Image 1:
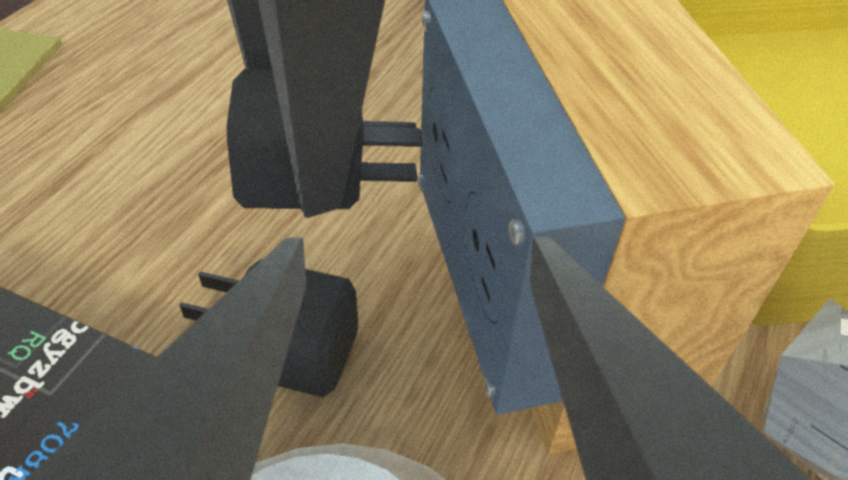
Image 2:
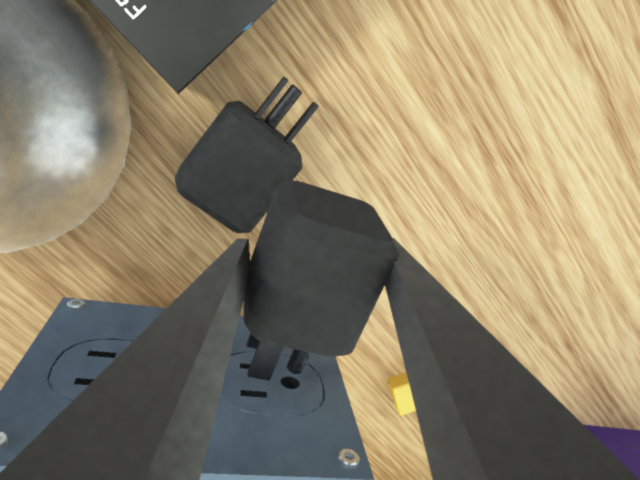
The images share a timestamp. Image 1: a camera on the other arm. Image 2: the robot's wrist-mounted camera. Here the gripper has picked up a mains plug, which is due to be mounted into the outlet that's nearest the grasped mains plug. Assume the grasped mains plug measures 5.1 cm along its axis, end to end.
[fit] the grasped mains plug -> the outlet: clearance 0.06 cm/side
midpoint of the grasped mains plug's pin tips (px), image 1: (417, 143)
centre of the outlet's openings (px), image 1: (440, 145)
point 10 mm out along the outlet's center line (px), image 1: (406, 150)
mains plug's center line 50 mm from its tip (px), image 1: (235, 139)
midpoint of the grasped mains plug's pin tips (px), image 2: (274, 365)
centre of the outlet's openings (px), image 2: (270, 381)
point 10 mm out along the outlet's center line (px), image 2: (276, 352)
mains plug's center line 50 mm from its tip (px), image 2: (338, 211)
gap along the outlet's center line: 6.7 mm
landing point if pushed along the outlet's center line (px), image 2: (270, 385)
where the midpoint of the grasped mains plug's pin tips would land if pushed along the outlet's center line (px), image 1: (440, 140)

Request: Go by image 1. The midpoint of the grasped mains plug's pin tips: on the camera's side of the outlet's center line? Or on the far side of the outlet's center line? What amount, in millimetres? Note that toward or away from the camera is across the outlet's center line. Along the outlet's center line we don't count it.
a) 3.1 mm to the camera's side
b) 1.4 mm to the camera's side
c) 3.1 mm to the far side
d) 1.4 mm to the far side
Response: b

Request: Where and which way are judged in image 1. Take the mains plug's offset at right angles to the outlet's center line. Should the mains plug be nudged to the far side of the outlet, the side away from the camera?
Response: Yes

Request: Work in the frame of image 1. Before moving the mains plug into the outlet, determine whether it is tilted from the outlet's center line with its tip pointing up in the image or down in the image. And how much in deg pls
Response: down, 9 degrees

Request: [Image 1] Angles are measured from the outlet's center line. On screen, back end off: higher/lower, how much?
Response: Higher, 9°

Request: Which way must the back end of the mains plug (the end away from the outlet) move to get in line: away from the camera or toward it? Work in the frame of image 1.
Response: Toward it
